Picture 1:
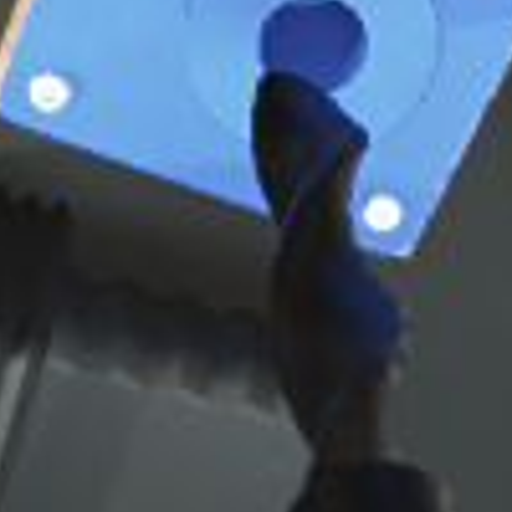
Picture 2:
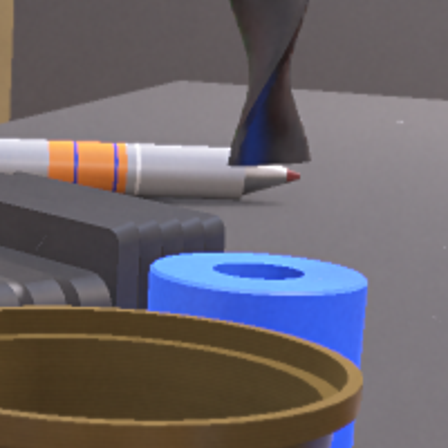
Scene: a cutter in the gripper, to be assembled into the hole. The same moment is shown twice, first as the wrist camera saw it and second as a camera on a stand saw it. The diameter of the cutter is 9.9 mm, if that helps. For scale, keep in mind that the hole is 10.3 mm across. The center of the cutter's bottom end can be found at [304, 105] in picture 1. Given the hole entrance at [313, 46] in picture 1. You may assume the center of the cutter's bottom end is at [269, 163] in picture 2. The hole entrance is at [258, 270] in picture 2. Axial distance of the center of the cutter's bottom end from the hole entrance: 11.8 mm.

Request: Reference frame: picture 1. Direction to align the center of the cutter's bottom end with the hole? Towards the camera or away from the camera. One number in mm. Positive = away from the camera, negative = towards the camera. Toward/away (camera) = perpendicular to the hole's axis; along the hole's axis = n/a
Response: -0.3
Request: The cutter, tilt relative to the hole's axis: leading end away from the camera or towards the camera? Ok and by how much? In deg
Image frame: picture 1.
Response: Towards, 4.2°
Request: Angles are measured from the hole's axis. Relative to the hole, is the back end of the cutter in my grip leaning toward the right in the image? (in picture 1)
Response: Yes
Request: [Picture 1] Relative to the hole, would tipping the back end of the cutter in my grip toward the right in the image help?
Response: No
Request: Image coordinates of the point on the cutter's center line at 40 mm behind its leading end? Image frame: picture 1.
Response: [353, 413]
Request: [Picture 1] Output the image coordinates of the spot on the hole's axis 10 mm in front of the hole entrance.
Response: [317, 92]
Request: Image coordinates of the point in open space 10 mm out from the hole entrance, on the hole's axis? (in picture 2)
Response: [265, 180]
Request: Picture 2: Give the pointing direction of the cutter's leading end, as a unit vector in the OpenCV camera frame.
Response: [0.03, 0.96, 0.29]
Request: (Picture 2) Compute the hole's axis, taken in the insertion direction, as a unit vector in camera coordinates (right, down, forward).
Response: [-0.05, 0.96, 0.29]
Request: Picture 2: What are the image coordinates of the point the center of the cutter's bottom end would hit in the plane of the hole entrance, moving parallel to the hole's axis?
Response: [261, 269]
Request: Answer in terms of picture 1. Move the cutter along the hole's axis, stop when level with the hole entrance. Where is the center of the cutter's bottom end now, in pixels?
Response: [299, 50]
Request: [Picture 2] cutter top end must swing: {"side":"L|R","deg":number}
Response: {"side":"R","deg":4.8}
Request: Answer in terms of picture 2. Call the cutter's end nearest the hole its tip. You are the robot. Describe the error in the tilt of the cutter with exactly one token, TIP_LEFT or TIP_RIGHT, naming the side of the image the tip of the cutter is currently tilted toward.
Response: TIP_RIGHT
